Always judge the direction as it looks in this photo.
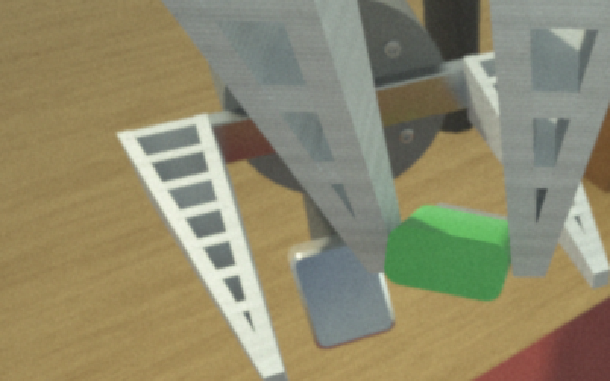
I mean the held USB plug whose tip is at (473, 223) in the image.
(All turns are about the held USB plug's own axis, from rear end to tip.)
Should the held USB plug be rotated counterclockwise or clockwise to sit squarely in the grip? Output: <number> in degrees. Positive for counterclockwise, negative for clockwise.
9.8
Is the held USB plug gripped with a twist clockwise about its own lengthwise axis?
yes
